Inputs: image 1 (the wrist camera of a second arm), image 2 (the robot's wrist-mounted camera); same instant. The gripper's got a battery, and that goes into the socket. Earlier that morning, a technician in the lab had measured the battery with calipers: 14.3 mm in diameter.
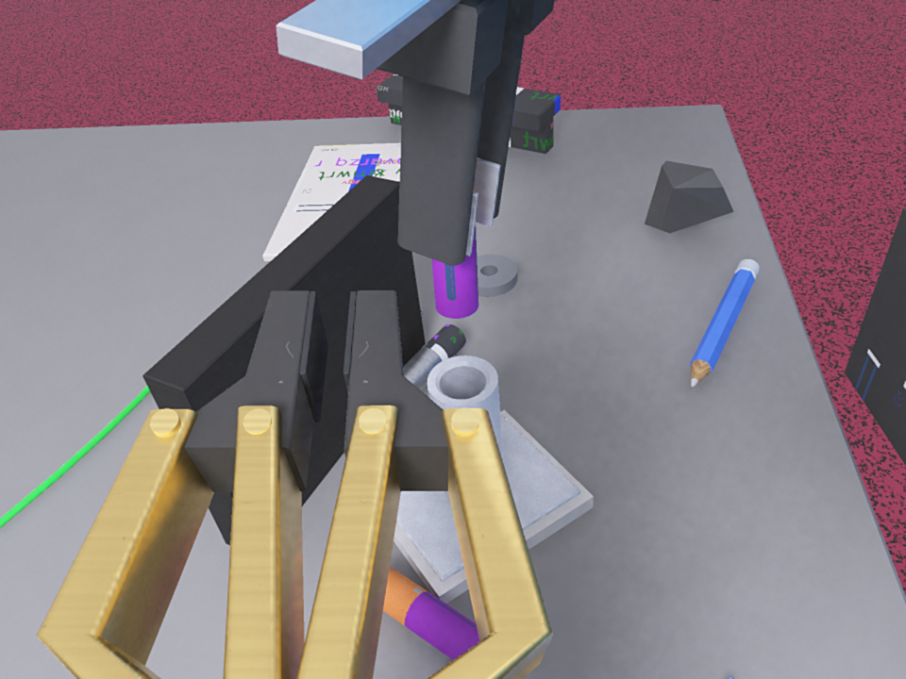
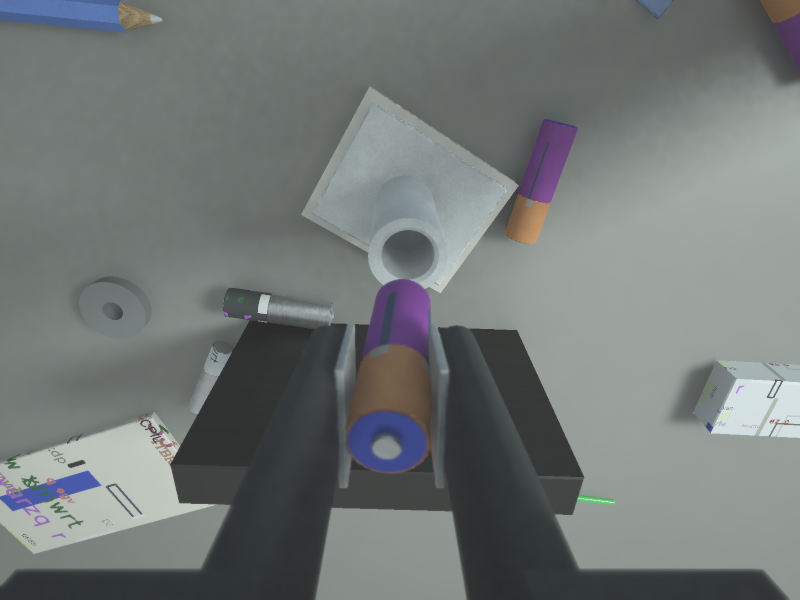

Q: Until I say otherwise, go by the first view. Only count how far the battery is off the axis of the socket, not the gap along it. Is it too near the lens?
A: No
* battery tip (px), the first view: (457, 306)
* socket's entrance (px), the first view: (462, 379)
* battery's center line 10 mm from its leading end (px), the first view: (455, 281)
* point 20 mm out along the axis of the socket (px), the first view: (458, 337)
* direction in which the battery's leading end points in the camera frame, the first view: [0.05, 0.79, 0.61]
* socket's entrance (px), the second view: (408, 256)
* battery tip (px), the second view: (402, 303)
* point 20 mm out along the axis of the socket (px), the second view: (409, 283)
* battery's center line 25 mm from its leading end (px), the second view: (396, 357)
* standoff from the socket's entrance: 31.8 mm
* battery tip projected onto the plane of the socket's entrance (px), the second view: (401, 257)
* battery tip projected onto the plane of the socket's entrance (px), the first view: (464, 375)
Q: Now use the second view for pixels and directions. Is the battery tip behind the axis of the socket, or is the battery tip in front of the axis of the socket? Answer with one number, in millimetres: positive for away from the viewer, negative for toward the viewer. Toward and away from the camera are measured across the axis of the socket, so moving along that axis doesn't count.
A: +0.1
